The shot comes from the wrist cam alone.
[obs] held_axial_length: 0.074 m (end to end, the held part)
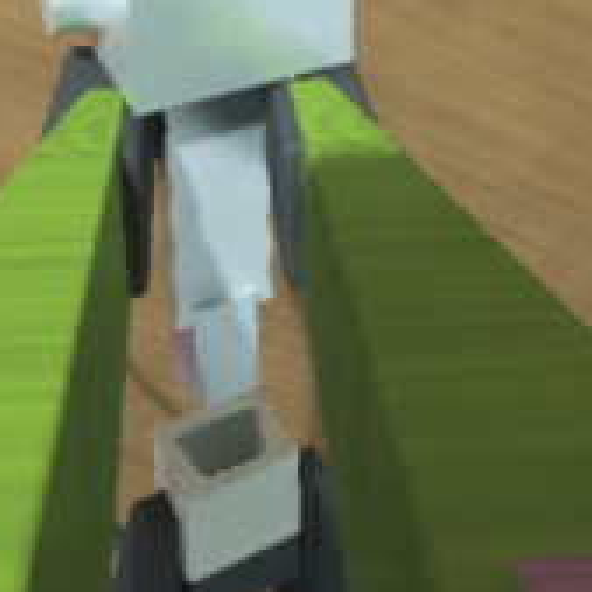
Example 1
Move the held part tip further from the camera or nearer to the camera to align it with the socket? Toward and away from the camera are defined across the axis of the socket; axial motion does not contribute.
Nearer
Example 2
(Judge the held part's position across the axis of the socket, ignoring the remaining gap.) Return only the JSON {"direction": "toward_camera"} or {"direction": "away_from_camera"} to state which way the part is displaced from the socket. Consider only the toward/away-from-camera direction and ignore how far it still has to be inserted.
{"direction": "away_from_camera"}
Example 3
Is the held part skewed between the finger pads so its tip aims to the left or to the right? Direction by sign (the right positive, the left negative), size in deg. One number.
0
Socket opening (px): [224, 440]
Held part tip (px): [221, 379]
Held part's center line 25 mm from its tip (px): [215, 230]
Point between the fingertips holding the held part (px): [208, 100]
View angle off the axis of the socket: 40°
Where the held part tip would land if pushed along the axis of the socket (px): [224, 430]
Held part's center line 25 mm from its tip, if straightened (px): [215, 229]
